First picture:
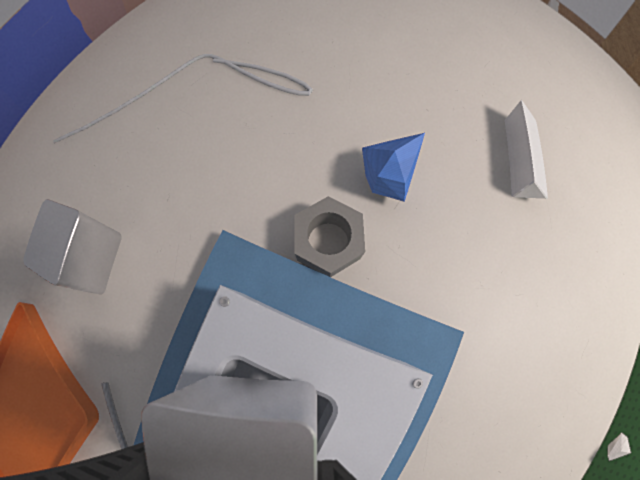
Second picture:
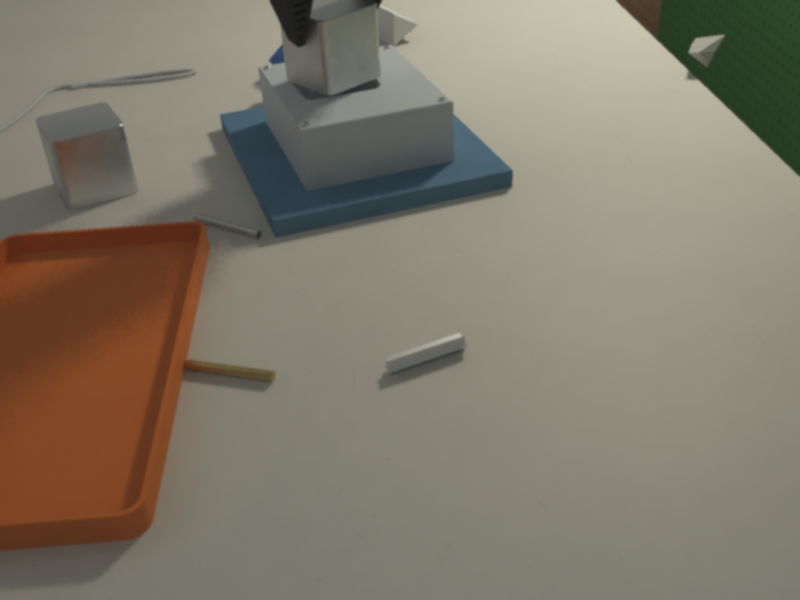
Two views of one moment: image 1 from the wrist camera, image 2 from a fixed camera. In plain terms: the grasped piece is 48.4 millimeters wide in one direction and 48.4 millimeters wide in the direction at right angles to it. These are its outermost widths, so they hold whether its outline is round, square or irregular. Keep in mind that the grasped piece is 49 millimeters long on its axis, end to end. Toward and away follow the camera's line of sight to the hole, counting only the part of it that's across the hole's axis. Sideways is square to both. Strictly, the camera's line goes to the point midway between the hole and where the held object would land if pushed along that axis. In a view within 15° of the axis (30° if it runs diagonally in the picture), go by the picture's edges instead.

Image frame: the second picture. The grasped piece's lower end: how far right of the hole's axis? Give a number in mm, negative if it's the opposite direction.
0.2

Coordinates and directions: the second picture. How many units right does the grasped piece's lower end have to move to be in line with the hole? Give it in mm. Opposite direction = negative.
-0.2

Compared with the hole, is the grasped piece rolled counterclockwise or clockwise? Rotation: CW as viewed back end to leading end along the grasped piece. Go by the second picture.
counterclockwise

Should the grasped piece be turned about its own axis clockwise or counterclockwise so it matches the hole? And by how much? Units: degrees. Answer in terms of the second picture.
23.5° clockwise
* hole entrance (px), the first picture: (259, 429)
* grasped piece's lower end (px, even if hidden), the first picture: (258, 432)
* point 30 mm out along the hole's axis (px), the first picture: (243, 459)
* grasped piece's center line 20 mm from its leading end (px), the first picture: (248, 451)
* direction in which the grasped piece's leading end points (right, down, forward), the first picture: [-0.01, 0.26, 0.96]
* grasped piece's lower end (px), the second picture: (333, 77)
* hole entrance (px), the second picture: (333, 80)
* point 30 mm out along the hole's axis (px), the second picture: (329, 37)
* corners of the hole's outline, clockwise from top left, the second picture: (289, 74), (358, 62), (380, 86), (307, 99)
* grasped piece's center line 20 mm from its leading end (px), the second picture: (331, 48)
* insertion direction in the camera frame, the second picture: [0.05, 0.83, 0.56]
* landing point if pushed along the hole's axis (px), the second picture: (334, 80)
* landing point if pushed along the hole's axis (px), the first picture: (259, 430)
